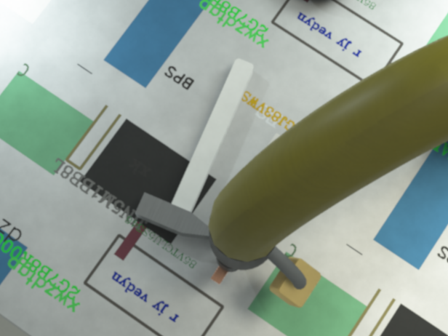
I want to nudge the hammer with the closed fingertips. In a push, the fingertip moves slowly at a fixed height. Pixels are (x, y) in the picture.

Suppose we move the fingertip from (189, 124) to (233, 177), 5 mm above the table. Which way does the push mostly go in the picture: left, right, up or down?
down

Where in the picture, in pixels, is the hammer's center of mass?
(177, 209)

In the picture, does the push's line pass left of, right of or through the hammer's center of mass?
Right of it

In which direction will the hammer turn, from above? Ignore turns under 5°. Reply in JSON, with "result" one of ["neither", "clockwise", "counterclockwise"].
{"result": "clockwise"}
